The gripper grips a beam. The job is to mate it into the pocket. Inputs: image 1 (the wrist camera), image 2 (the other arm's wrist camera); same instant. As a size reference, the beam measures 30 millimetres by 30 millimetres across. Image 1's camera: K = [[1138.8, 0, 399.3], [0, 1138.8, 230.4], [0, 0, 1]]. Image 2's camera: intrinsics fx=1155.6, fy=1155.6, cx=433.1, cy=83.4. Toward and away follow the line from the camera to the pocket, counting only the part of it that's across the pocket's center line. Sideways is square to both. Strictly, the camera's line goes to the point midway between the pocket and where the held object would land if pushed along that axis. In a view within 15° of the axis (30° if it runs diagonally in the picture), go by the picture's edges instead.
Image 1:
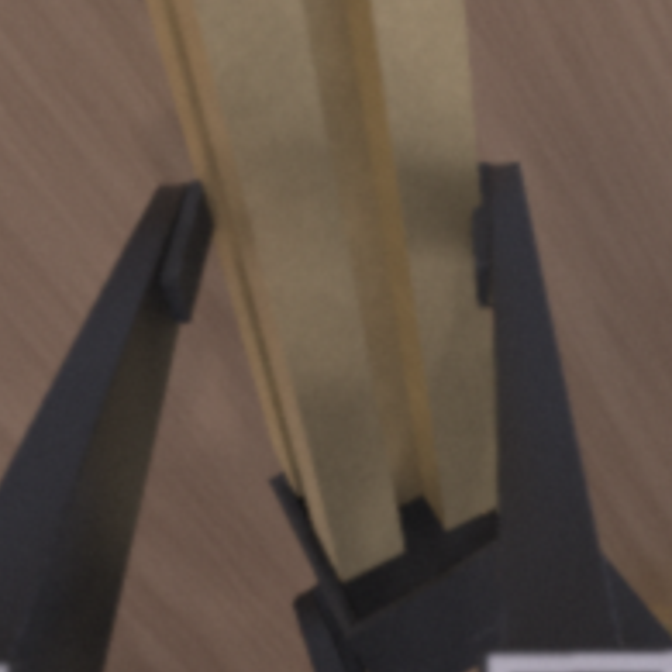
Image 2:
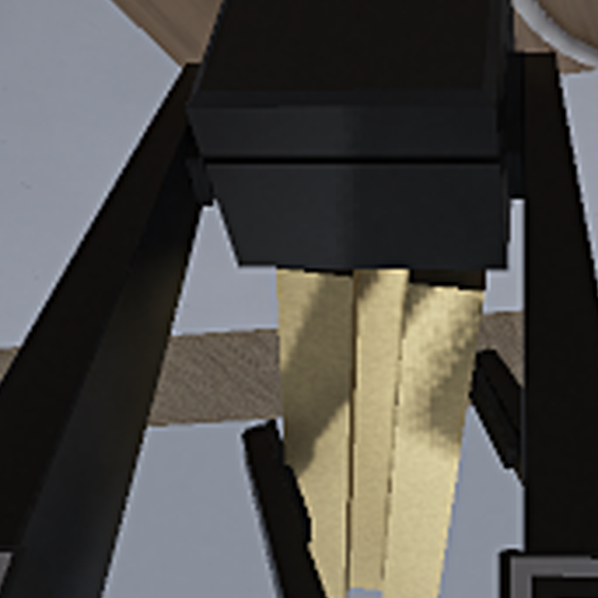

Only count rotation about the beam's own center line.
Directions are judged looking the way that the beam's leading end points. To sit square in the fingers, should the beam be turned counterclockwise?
No

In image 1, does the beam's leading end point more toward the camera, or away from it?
Away

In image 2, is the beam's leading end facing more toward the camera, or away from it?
Toward

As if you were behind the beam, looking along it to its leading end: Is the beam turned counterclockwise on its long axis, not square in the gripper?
Yes

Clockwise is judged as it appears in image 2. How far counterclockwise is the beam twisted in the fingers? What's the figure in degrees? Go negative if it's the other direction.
-28

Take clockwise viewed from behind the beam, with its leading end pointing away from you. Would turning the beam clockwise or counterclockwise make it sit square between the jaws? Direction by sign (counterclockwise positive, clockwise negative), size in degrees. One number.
-28
